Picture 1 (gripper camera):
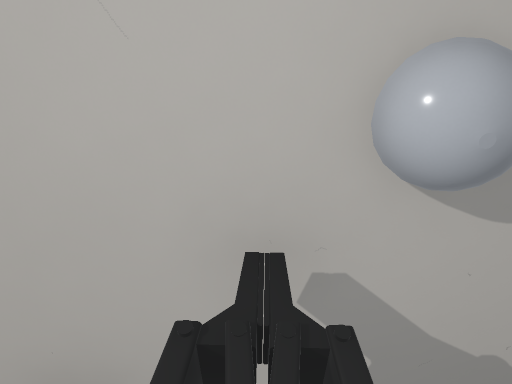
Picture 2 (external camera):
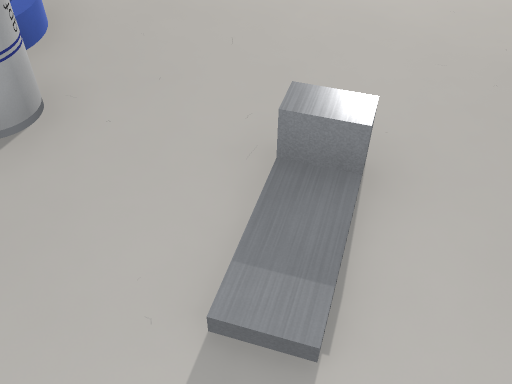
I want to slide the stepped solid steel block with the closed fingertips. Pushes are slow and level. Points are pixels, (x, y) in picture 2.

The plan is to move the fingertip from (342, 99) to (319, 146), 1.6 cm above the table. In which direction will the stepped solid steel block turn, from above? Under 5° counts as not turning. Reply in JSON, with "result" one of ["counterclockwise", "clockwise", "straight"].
{"result": "straight"}
